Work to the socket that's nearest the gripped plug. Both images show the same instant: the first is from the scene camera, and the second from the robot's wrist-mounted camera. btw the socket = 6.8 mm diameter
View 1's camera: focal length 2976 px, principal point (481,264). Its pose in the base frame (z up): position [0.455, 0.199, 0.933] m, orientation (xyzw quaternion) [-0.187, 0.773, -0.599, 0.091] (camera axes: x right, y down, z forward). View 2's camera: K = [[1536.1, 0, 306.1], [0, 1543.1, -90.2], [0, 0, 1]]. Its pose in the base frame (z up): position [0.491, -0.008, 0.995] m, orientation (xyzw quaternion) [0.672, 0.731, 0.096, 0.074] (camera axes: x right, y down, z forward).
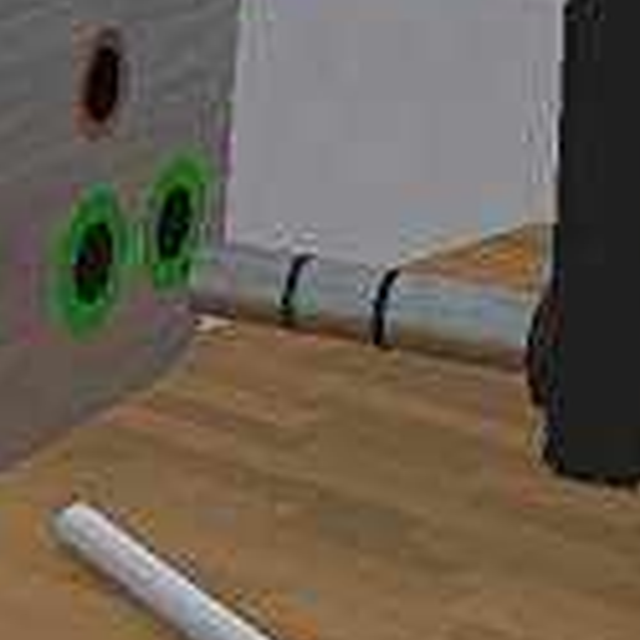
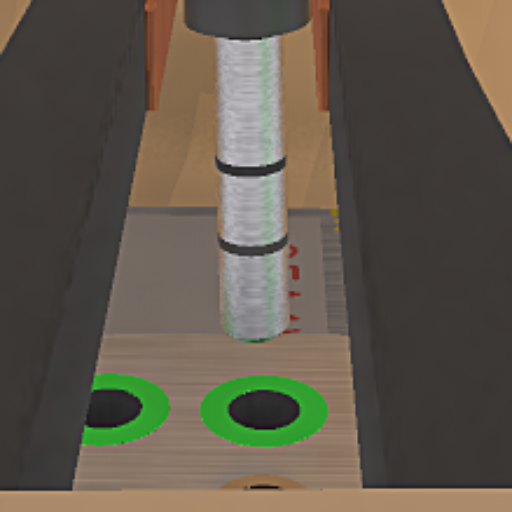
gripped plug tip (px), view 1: (191,274)
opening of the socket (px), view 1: (93,262)
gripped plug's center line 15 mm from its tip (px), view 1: (367,305)
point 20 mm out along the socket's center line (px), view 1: (322,304)
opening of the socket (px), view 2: (264,409)
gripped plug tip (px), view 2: (255,331)
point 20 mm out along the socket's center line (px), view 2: (267,211)
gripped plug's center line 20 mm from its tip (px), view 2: (250,126)
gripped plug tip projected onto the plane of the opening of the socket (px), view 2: (254,411)
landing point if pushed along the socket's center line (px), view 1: (99,257)
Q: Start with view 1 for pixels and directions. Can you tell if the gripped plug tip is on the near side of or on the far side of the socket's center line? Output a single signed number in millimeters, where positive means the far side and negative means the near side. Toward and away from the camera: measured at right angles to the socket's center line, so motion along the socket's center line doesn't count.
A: 1
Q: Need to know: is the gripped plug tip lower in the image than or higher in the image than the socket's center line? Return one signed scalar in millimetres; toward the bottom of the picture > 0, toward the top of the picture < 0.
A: -1
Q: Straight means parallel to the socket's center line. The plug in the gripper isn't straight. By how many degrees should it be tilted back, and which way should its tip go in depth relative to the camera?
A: 2°, tip away from the camera
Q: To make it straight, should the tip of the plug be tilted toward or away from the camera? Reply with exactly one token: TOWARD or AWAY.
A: AWAY
